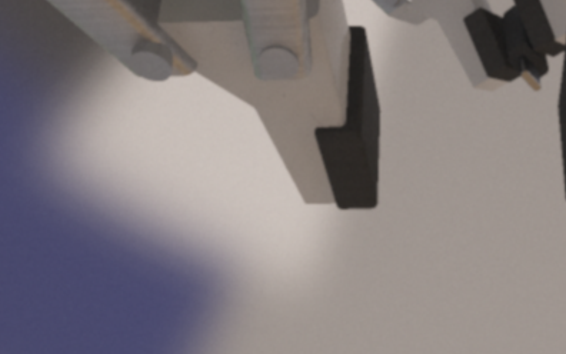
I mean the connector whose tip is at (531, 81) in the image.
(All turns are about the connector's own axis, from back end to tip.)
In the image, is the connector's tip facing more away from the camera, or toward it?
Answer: Toward
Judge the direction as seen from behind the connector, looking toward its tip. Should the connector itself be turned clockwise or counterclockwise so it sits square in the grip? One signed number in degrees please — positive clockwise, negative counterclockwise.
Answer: -6
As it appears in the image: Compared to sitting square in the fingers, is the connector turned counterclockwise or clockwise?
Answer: Counterclockwise
